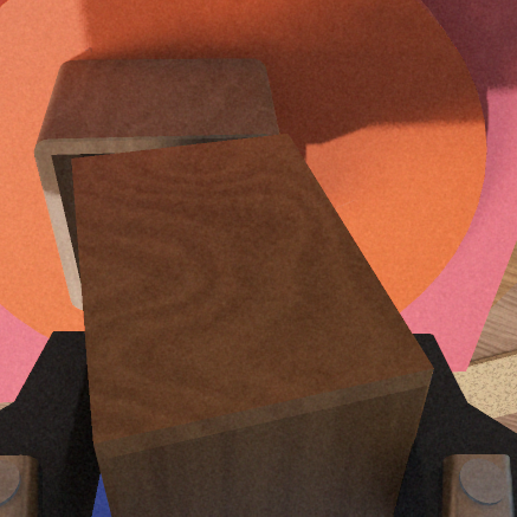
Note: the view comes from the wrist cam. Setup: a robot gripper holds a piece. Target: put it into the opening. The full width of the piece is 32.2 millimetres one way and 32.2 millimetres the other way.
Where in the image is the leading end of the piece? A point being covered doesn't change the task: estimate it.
(189, 228)
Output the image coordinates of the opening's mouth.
(168, 232)
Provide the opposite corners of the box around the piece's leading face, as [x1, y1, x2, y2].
[79, 136, 279, 310]
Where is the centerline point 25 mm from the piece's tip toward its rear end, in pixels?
(221, 336)
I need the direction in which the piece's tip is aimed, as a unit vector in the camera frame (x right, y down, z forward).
[-0.28, -0.60, 0.75]
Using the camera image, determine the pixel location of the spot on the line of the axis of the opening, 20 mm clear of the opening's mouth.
(166, 312)
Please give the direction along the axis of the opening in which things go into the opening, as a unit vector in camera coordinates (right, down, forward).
[-0.11, -0.66, 0.74]
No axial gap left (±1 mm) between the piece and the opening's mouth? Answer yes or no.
No
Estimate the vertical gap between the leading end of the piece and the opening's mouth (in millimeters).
10.7
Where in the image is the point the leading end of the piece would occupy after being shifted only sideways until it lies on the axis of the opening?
(167, 272)
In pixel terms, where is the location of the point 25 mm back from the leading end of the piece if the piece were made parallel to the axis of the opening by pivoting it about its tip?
(190, 347)
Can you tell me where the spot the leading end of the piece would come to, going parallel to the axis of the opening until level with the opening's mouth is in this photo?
(188, 189)
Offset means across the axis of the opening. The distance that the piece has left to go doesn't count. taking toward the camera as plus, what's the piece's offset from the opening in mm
+10.1 mm
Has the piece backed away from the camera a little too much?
No
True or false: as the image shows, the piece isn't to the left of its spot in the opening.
True
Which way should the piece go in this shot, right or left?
It should go left.
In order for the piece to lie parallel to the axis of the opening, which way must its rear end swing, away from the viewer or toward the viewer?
Away
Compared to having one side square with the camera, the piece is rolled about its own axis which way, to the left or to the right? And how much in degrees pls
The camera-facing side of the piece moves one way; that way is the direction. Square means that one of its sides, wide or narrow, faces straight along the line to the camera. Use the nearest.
10.2 degrees right
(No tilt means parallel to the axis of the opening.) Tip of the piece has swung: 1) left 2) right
1
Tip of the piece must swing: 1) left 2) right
2
